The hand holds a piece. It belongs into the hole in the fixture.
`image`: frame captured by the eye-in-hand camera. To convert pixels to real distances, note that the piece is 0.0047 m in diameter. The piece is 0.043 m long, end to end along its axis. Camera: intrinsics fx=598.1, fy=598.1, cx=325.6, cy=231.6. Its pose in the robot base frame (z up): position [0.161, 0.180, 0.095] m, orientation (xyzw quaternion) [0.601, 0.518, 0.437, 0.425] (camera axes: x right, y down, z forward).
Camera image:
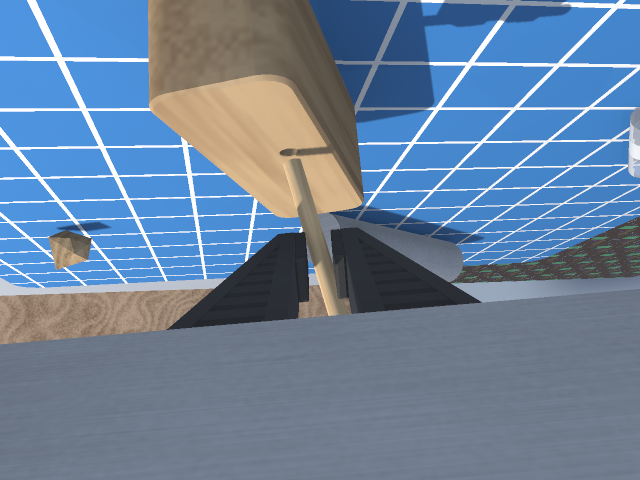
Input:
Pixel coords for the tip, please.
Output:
(292, 162)
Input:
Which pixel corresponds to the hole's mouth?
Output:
(290, 152)
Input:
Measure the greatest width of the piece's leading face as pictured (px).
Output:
18 px
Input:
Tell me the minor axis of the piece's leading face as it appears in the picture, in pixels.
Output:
7 px
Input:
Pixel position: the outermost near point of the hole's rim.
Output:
(289, 148)
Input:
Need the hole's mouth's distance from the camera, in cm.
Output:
15.5 cm
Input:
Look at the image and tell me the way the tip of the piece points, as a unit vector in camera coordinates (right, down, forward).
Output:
[-0.29, -0.93, 0.23]
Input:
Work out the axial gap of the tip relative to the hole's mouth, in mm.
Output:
2.5 mm
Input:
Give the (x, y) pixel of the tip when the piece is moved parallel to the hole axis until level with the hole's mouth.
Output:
(291, 153)
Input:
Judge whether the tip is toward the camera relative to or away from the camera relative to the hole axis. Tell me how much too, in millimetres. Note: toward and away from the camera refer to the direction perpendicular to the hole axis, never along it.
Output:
Away, 0.4 mm
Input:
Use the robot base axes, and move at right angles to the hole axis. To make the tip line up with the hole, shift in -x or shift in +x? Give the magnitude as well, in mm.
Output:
-x, 0.5 mm
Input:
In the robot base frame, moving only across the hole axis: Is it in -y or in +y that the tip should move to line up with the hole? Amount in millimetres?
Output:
-y, 0.2 mm
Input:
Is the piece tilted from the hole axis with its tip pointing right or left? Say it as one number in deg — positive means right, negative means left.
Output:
-12
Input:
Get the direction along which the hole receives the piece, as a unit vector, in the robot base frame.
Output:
[0.00, 0.00, -1.00]
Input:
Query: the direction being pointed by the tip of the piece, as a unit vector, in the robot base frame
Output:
[-0.03, -0.20, -0.98]
